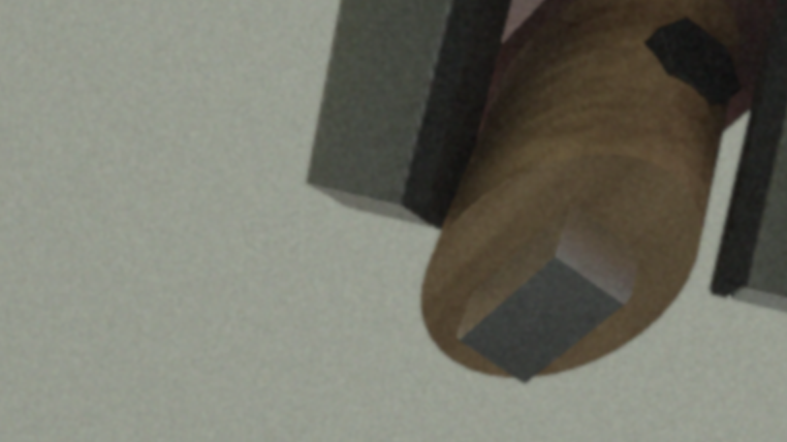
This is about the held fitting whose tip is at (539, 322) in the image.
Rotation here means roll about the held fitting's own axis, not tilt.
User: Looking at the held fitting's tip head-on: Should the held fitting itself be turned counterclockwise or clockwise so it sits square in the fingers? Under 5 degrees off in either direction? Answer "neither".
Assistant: counterclockwise
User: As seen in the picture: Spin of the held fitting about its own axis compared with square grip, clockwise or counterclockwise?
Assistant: clockwise
